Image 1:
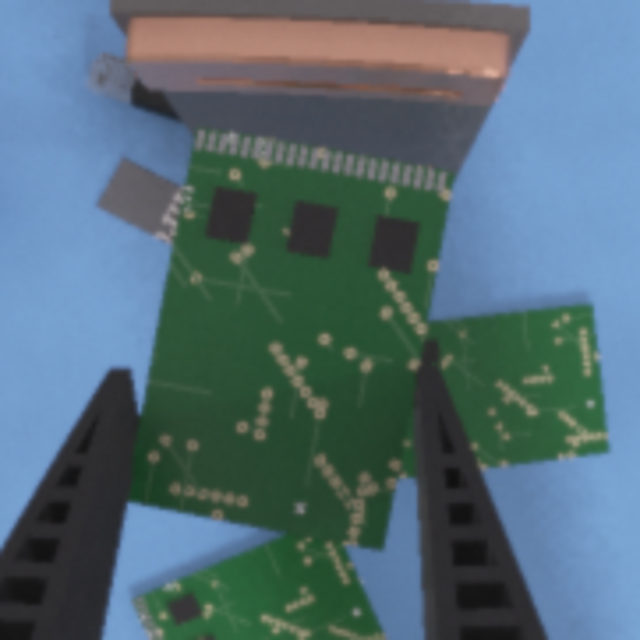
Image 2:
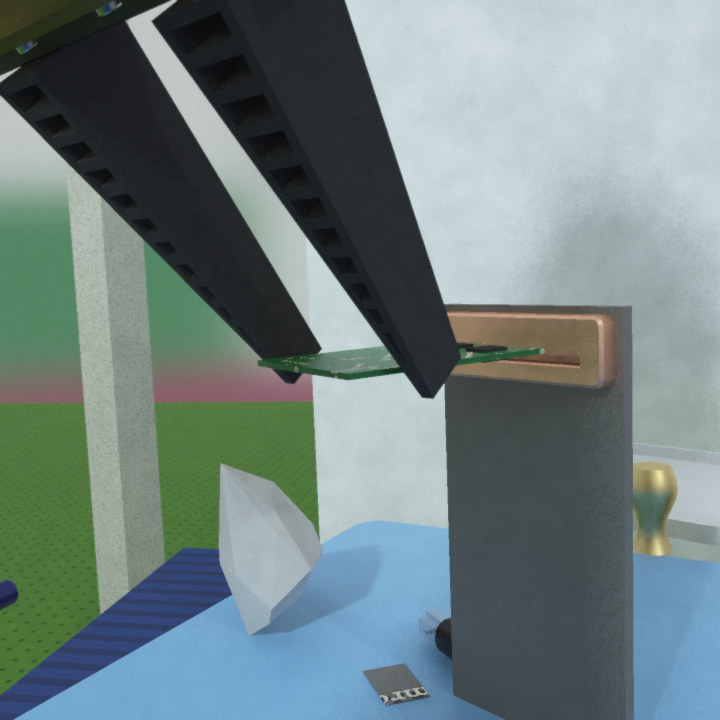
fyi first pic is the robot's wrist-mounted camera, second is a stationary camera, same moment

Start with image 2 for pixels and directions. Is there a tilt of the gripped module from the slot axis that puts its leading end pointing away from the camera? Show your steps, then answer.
If it were straight, the gripped module would be seen about 40° from end-on
It's seen about 47° from end-on
Its rear end leans 47 - 40 = 7° away from the camera, so its leading end points toward the camera
=> No
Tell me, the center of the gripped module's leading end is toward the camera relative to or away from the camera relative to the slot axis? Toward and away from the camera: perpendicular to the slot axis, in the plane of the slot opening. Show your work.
Image 2: leading end at (488, 346), slot at (514, 357)
Image 1: leading end at (325, 148), slot at (328, 86)
Let g be the gap along the axis, d the offset away from image 2's camera, and s the offset downward in image 2
s ≈ -4.6 mm
In image 2 it looks 7.0 mm out along the axis: 0.62 g + 0.78 d + 0.01 s = 7.0
In image 1 it looks 10.9 mm out along the axis: 0.96 g + 0.06 d + 0.27 s = 10.9
Solving: g = 12.7 mm, d = -1.1 mm
=> Toward
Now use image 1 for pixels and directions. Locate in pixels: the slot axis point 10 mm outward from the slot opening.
(325, 139)
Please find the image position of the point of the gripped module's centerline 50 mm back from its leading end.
(270, 434)
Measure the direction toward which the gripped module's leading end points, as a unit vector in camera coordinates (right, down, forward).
[0.18, -0.98, -0.05]
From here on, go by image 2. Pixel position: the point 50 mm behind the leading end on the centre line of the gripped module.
(350, 363)
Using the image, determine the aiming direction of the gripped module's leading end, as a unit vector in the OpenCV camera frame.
[0.82, -0.10, 0.56]
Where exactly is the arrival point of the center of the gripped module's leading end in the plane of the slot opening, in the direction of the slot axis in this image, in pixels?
(515, 342)
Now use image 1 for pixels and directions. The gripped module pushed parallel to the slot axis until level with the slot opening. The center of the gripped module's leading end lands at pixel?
(329, 78)
